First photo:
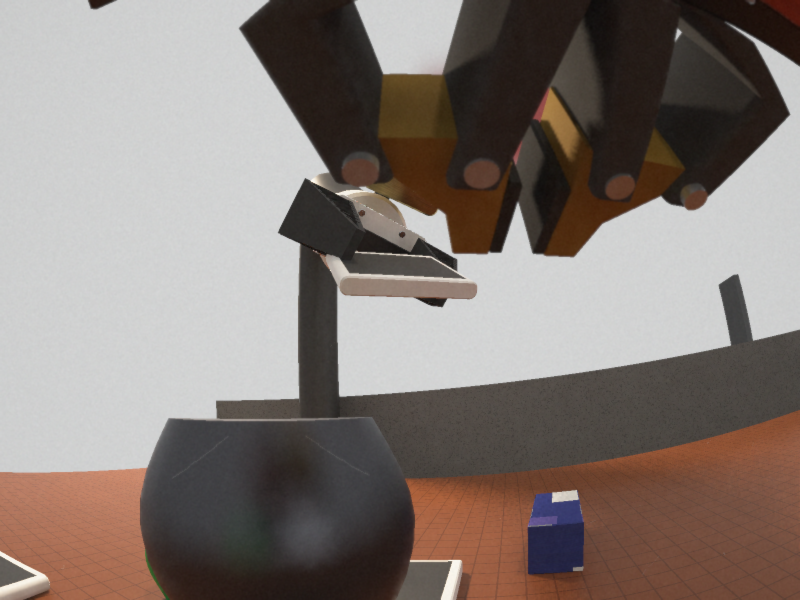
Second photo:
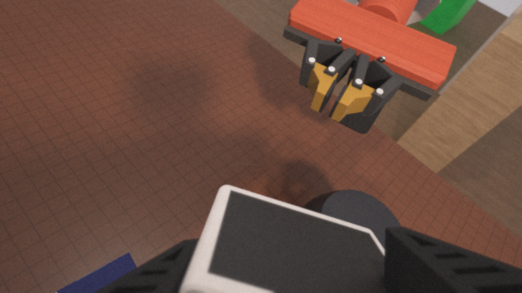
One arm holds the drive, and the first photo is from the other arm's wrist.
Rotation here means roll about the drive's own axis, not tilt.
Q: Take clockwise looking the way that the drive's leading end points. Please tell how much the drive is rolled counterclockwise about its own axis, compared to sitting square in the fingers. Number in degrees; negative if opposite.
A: -23

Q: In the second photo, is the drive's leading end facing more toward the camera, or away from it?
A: away
